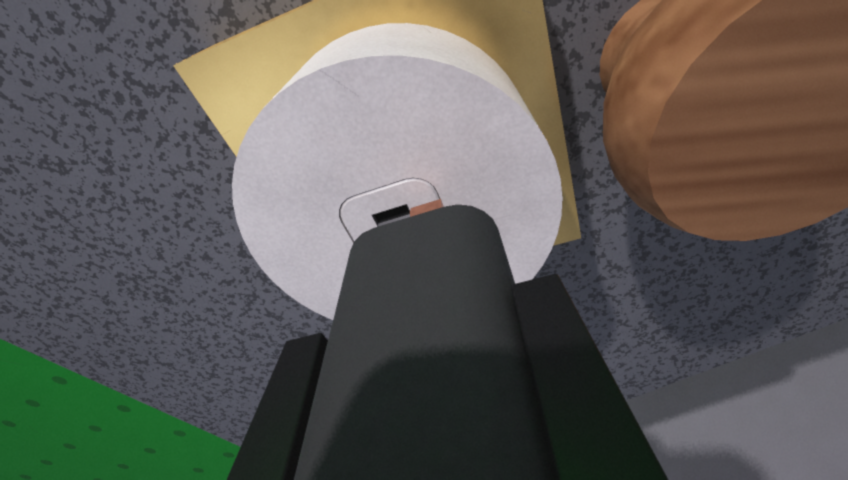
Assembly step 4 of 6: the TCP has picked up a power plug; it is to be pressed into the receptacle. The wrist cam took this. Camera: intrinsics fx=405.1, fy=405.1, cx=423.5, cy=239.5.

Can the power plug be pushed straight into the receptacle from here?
Not yet. Move the power plug 7.1 mm left and 4.3 mm to the far side. Then guide it straight in.

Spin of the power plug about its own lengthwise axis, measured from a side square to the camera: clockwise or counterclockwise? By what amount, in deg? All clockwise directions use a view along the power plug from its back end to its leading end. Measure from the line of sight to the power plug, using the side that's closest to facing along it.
Counterclockwise, 17 degrees

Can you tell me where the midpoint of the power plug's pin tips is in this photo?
(437, 230)

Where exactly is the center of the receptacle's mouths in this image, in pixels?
(403, 238)

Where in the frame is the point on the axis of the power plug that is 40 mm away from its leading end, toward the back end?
(443, 414)

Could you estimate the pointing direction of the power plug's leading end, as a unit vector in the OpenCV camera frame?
[0.01, -0.60, 0.80]

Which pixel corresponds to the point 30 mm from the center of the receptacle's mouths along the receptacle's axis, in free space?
(394, 352)

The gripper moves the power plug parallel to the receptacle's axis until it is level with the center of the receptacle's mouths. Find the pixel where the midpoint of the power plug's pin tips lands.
(437, 223)

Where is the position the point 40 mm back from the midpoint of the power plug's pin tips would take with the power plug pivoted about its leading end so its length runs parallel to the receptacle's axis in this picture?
(443, 414)

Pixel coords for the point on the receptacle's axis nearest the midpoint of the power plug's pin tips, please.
(402, 245)
